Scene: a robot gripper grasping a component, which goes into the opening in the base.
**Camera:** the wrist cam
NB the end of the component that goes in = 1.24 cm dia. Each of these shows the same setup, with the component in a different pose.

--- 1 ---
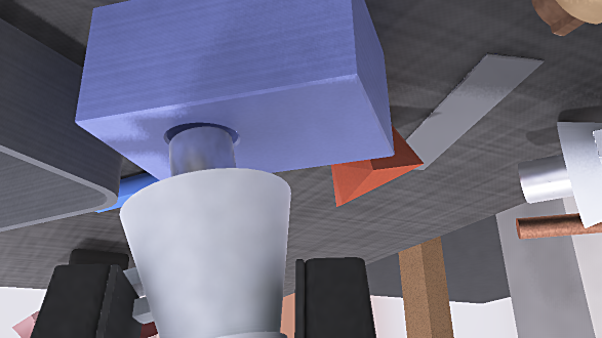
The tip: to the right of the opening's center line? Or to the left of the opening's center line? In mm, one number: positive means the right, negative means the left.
-0.4

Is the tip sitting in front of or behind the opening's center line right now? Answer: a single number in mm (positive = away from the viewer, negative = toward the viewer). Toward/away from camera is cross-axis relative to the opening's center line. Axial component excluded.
-1.6

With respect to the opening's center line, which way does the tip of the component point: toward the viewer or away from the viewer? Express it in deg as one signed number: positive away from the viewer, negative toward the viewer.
+5

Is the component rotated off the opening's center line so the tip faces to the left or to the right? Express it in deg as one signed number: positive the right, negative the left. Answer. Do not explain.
-8
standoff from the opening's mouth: 1.3 mm

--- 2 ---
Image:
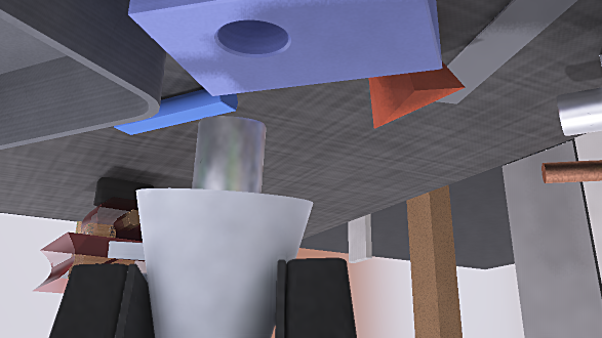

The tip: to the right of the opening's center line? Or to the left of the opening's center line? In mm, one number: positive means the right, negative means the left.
-2.9

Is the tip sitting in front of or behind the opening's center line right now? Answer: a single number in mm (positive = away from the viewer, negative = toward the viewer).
-0.5

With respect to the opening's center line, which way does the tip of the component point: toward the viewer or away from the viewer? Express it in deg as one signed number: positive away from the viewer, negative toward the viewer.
-11

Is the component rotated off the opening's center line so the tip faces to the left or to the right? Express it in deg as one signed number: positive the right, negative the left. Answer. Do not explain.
+2
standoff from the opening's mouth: 18.0 mm

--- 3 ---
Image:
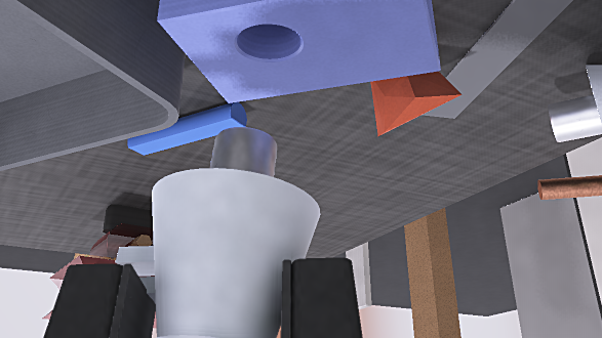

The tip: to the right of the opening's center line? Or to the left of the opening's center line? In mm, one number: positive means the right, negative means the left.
-4.0

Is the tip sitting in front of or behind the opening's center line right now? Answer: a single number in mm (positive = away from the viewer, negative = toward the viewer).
-0.7

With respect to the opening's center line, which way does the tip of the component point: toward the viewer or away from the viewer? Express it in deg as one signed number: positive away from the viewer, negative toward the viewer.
+4

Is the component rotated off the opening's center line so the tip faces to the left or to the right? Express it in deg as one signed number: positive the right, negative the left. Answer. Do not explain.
+6
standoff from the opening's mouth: 23.8 mm

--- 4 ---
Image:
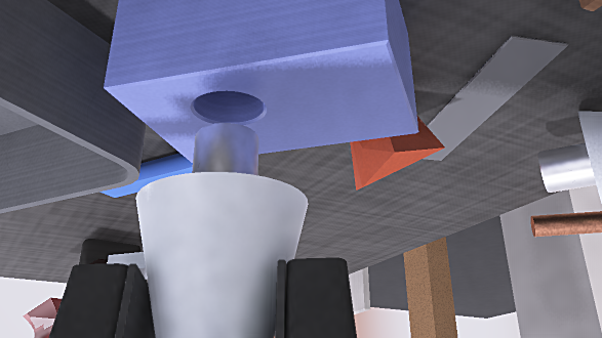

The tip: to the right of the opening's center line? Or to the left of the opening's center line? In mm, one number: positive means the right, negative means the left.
0.0

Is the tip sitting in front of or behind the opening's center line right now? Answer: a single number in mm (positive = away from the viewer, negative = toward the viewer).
0.0

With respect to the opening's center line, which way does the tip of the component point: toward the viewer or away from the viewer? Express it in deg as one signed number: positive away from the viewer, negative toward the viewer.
0

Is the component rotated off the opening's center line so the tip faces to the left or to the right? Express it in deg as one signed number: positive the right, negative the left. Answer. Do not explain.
0
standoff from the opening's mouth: 5.9 mm

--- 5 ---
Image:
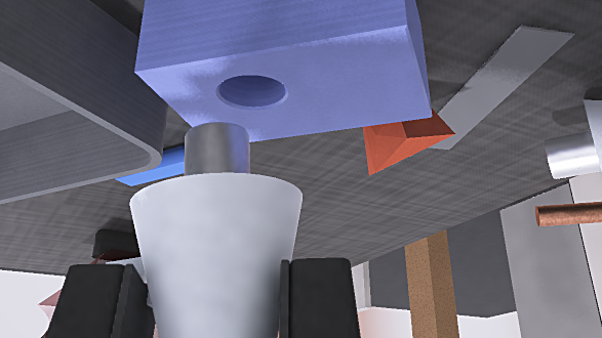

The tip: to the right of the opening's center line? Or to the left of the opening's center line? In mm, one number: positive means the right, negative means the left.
-6.6

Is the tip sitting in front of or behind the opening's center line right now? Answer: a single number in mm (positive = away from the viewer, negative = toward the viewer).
-3.7

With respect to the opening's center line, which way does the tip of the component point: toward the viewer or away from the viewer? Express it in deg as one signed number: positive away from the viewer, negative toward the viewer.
-1

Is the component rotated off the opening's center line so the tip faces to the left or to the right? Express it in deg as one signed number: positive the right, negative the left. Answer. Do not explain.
-4
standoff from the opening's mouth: 11.6 mm

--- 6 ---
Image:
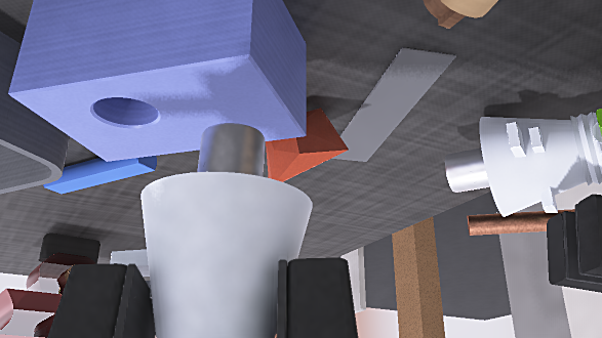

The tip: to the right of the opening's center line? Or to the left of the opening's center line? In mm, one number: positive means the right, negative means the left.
+22.3

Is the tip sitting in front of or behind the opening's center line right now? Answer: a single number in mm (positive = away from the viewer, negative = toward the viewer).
-18.4

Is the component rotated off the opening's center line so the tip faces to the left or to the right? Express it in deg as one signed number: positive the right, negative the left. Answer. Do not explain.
+1
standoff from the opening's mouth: 11.7 mm

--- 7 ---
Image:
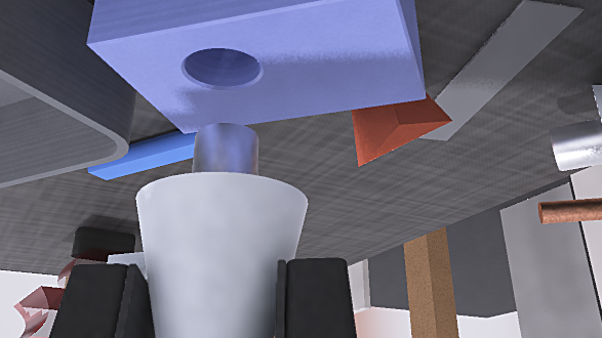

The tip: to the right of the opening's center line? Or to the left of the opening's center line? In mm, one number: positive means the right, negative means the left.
+1.7

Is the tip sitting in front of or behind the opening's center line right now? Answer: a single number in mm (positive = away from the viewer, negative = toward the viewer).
+11.5

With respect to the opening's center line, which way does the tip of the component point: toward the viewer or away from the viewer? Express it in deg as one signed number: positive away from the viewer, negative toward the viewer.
0

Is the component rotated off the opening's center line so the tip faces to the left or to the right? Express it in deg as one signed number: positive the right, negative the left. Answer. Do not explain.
0
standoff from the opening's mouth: 8.0 mm

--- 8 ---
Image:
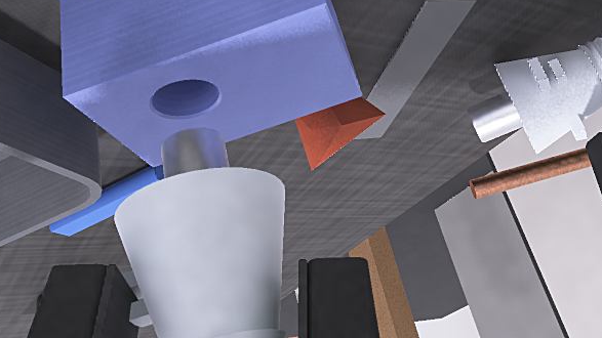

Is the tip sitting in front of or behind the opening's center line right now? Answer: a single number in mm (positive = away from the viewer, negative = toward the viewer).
-2.9

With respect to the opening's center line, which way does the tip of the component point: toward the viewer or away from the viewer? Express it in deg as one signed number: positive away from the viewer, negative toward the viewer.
0

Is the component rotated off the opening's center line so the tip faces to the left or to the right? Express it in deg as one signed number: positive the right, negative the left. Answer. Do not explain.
0
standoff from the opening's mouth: 11.9 mm
